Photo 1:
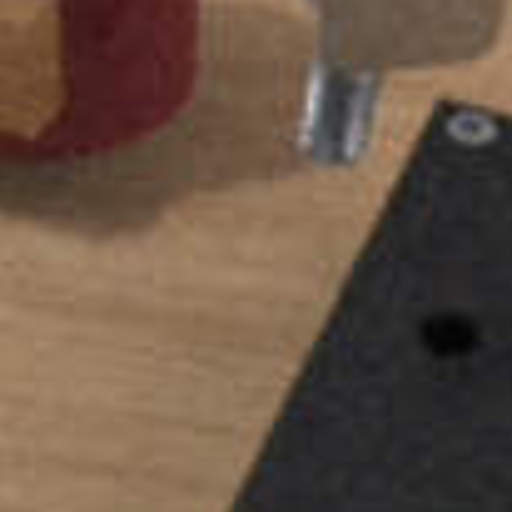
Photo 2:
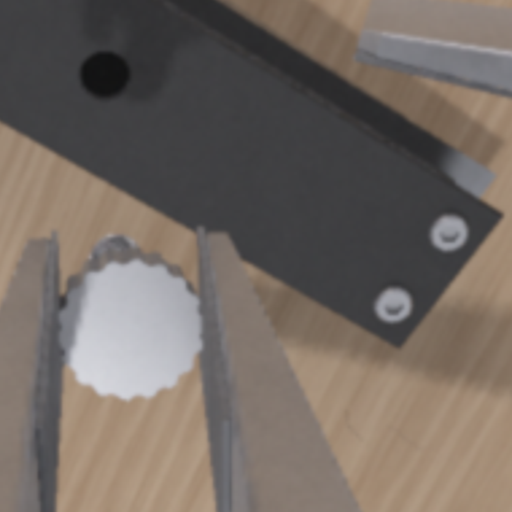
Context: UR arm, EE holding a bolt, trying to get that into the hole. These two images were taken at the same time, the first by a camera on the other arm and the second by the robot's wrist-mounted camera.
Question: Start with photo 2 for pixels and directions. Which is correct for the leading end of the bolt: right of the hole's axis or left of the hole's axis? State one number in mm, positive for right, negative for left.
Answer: 0.2

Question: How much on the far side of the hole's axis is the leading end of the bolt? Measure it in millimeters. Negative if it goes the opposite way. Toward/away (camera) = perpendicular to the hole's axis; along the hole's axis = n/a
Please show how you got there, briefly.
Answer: Photo 2: tip at (116, 258), hole at (105, 76)
Photo 1: tip at (332, 145), hole at (449, 332)
Let g be the gap along the axis, d the offset away from photo 2's camera, and s the offset to the right in photo 2
s ≈ 0.2 mm
In photo 2 it looks 20.0 mm out along the axis: 0.31 g + 0.95 d = 20.0
In photo 1 it looks 15.3 mm out along the axis: 0.69 g - 0.25 d - 0.68 s = 15.3
Solving: g = 26.8 mm, d = 12.3 mm
Answer: 12.3

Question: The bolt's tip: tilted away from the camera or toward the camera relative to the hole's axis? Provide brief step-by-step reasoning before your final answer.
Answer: If it were straight, the bolt would be seen about 25° from end-on
It's seen about 18° from end-on
Its rear end leans 25 - 18 = 7° toward the camera, so its tip points away from the camera
Answer: away
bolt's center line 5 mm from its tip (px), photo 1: (341, 102)
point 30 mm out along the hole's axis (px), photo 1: (468, 95)
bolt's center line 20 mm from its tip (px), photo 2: (128, 318)
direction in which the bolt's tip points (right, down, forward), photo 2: [-0.11, -0.35, 0.93]
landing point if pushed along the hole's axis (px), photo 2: (111, 170)
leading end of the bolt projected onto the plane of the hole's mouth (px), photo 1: (327, 355)

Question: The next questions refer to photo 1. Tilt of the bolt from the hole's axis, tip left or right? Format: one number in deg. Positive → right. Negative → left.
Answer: -8
